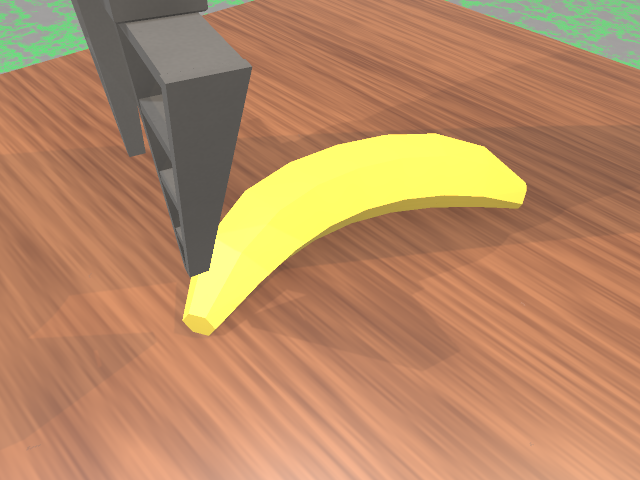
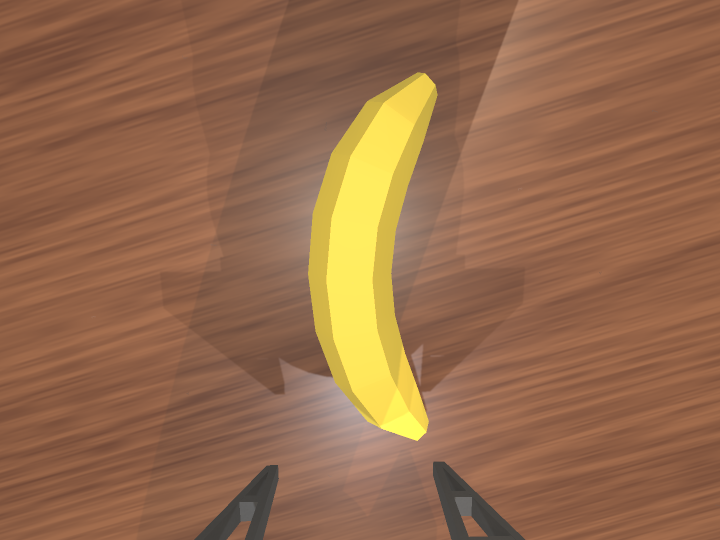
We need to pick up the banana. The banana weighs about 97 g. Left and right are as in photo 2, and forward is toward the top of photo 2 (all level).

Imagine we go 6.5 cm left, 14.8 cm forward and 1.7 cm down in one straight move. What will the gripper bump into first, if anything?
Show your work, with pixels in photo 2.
Path of the gripper's tip: (356, 470) to (185, 90)
Height above the table: 3.6 cm to 1.9 cm
After 5.4 cm, a finger hits the banana at (380, 340).
Answer: The banana
